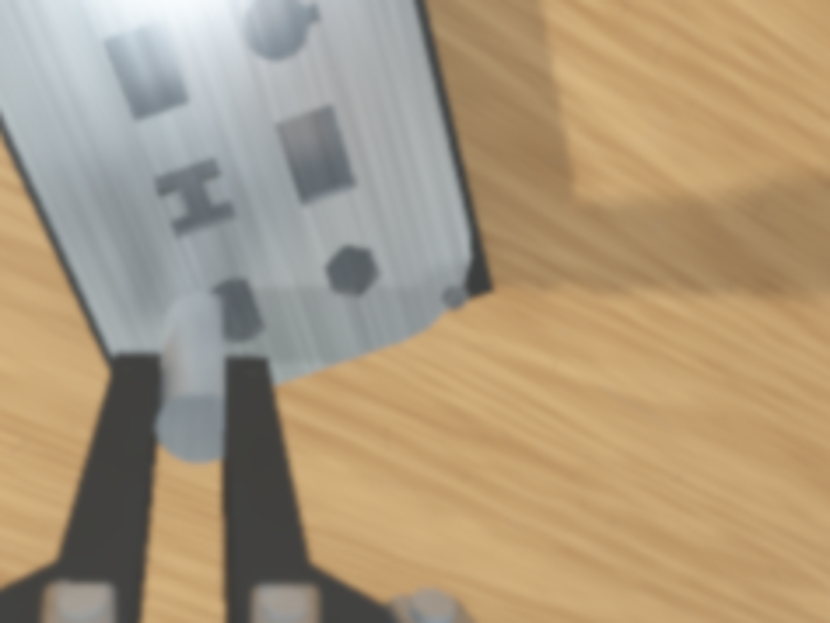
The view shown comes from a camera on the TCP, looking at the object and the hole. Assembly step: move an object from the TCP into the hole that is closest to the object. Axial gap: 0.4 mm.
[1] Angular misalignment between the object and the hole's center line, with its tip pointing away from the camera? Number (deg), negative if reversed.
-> -1

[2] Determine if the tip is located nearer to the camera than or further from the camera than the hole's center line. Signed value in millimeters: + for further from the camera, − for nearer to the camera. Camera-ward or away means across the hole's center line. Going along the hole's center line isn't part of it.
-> 1.2

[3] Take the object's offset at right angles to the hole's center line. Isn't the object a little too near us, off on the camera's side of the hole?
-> No

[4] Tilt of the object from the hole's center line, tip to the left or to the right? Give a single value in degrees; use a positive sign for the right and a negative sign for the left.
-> 3

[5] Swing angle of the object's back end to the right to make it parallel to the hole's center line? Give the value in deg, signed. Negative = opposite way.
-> 3

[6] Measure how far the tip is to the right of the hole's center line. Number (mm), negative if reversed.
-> -6.8

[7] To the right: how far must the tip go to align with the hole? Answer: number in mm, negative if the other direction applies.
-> 6.8

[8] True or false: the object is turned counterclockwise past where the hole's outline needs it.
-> False

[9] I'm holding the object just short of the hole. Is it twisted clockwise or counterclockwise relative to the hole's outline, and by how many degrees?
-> Clockwise, 22 degrees.
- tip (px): [200, 322]
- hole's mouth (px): [237, 310]
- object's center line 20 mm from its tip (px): [200, 373]
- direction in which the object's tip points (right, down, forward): [-0.08, -0.45, 0.89]
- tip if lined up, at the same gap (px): [237, 311]
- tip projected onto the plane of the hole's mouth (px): [200, 321]
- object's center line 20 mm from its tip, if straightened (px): [205, 371]
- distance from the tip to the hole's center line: 6.9 mm
